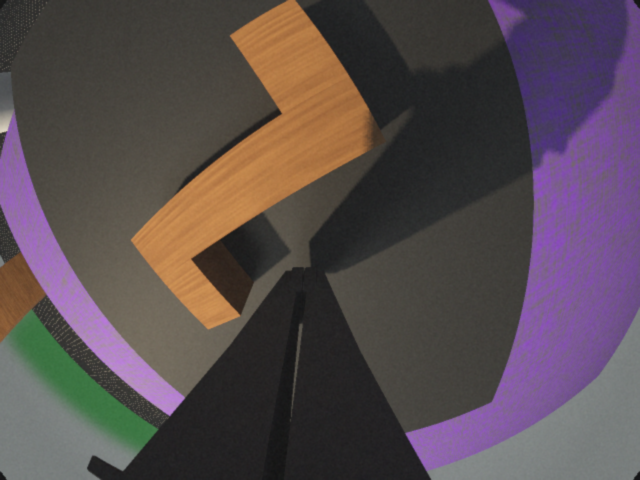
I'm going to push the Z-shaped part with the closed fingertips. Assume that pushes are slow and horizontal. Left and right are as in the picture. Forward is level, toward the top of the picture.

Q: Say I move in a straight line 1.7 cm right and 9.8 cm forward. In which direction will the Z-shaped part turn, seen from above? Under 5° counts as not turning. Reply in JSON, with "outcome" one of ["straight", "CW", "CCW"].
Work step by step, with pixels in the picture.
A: The push goes from (305, 283) to (343, 73).
In the picture, it goes mostly up.
The center of mass is at (238, 186).
The push's line passes right of the center of mass.
Pushing up, right of the center of mass, turns it counterclockwise.
Answer: {"outcome": "CCW"}

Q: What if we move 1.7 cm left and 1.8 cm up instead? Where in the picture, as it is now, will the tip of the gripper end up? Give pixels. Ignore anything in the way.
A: (267, 305)

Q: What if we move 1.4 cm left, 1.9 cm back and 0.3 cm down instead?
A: (283, 306)

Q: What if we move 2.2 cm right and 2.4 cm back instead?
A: (345, 317)
